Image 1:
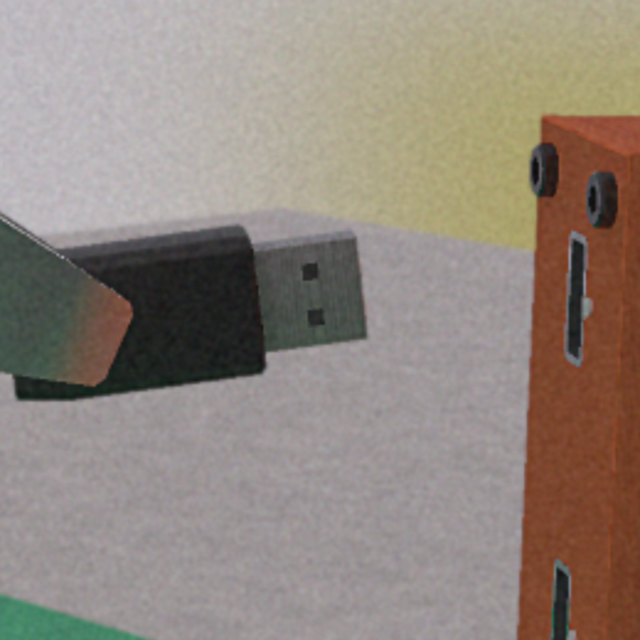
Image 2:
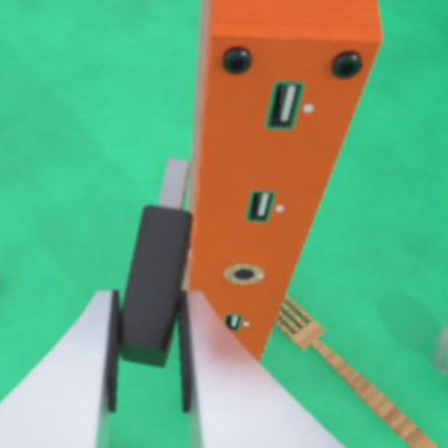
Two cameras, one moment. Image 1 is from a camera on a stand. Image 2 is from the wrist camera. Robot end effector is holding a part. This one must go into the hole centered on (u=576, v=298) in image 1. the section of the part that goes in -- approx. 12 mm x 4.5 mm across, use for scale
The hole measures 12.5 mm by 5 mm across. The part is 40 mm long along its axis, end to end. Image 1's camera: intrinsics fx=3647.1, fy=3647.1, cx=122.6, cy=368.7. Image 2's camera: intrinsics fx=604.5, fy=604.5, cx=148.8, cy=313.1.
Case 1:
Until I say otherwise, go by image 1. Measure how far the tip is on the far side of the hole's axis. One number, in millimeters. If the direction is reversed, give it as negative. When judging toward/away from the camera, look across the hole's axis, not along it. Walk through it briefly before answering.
Image 1: tip at [360, 284], hole at [576, 298]
Image 2: tip at [178, 173], hole at [284, 106]
Let g be the gap along the axis, d the offset away from image 1's camera, and s the offset downward in image 1
s ≈ -1.7 mm
In image 1 it looks 24.2 mm out along the axis: 0.96 g + 0.29 d = 24.2
In image 2 it looks -22.2 mm across the axis (right is positive): -1.0 d - 0.02 s = -22.2
Solving: g = 18.5 mm, d = 22.2 mm
Final answer: 22.2
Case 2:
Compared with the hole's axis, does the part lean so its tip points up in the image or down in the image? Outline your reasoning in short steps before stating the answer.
Tip at [360, 284]
20 mm back along its center line: [185, 308]
If it were straight, that would be at [187, 284]
The difference has a component of 23.4 px down in the image
At about 8.88 px/mm, that's 23.4 / 8.88 = 2.6 mm
Its back end leans asin(2.6 / 20) = 7° that way, so its tip points up in the image
Final answer: Up
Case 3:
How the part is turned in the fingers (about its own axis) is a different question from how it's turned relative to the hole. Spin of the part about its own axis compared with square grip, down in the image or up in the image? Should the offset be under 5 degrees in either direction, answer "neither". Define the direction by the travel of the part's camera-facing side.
neither
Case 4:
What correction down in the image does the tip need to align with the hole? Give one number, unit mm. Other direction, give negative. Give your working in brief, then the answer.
Tip at [360, 284], hole at [576, 298]
Gap along the axis ≈ 18.6 mm
Pushed straight in, it lands at [520, 283]
Its miss has a component of 15.5 px up in the image
Scale that way ≈ 9.01 px/mm
Offset = 15.5 / 9.01 = 1.7 mm
Final answer: 1.7
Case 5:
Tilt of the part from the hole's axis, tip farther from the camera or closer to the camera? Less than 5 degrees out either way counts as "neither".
Closer
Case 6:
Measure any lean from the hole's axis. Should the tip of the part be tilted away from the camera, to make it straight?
Yes
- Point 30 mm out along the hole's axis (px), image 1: [304, 299]
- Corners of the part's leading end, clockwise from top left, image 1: [352, 228], [357, 235], [369, 339], [364, 331]
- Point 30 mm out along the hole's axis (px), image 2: [287, 217]
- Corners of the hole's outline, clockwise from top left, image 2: [277, 83], [301, 84], [290, 127], [268, 126]
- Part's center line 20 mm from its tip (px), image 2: [161, 259]
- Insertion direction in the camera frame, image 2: [0.08, -0.89, 0.45]
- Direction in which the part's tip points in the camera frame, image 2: [0.19, -0.94, 0.30]
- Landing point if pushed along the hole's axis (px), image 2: [183, 109]
